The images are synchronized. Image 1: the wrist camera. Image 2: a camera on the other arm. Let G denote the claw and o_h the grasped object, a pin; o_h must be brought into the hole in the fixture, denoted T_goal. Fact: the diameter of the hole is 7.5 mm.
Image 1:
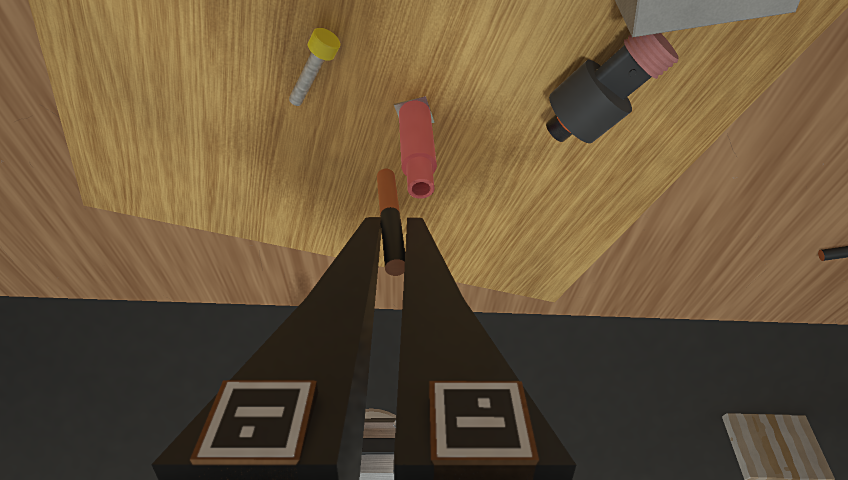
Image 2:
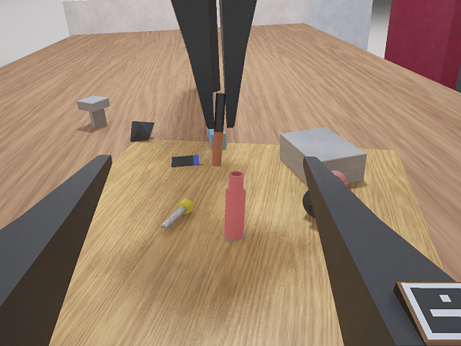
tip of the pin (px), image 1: (385, 176)
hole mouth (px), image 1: (421, 189)
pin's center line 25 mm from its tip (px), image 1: (390, 215)
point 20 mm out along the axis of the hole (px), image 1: (424, 226)
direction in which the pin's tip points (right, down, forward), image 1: [-0.12, -0.64, 0.76]
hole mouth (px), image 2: (236, 173)
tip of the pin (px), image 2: (216, 165)
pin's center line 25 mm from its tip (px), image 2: (218, 131)
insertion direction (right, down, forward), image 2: [-0.03, 0.91, 0.42]
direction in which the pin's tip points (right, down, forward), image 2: [-0.07, 0.96, 0.27]
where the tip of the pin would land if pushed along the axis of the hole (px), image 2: (216, 168)
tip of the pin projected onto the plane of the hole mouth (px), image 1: (385, 172)
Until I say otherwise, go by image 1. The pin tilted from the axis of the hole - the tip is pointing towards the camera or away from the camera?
away
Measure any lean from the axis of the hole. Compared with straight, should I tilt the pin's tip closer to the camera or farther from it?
Closer to the camera.
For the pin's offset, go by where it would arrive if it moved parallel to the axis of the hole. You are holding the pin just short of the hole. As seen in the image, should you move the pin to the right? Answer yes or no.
Yes
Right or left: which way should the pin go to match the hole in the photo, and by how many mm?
Right, 14 mm
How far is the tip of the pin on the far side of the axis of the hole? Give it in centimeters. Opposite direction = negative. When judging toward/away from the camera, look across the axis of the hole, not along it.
-1.0
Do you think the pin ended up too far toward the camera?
Yes
